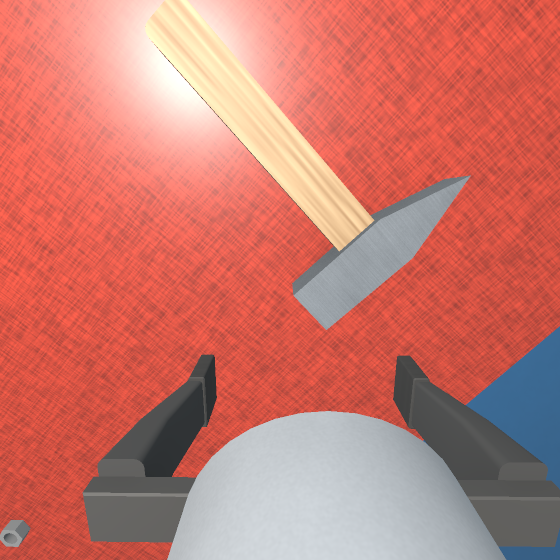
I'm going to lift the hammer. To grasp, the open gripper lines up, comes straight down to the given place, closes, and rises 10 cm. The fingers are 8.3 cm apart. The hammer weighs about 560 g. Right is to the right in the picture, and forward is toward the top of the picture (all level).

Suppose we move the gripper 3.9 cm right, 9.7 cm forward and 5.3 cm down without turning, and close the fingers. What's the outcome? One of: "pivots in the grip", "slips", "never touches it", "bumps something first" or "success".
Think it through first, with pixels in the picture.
Open fingertips: [298, 168] and [449, 168]
Their height above the table: 1.2 cm
Way in: a finger hits the hammer at [470, 175].
Answer: bumps something first

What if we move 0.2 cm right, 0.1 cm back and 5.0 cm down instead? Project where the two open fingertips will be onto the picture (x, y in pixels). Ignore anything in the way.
[236, 335] and [371, 336]

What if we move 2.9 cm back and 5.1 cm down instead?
[234, 376] and [364, 376]

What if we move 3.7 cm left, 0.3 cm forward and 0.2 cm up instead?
[134, 373] and [315, 374]

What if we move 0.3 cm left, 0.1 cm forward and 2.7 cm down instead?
[220, 348] and [373, 349]
